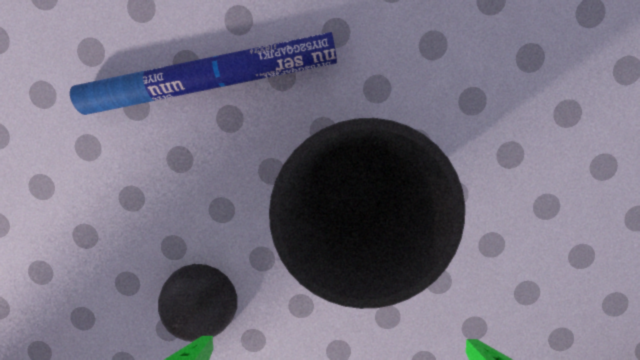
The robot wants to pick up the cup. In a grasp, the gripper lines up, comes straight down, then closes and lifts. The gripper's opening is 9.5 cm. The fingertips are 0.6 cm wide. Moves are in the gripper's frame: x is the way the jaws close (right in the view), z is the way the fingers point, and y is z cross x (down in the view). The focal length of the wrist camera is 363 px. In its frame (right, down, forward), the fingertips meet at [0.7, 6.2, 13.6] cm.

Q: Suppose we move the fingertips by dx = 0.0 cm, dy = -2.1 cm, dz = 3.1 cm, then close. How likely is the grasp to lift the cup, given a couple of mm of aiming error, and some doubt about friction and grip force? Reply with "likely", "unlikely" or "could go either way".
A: unlikely

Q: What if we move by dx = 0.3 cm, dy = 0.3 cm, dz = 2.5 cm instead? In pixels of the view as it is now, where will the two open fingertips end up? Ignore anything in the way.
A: [237, 316] and [451, 318]

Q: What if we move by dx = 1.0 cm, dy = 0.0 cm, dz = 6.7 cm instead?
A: [267, 272] and [438, 273]

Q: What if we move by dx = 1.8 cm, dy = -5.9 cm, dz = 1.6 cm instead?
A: [265, 182] and [506, 183]
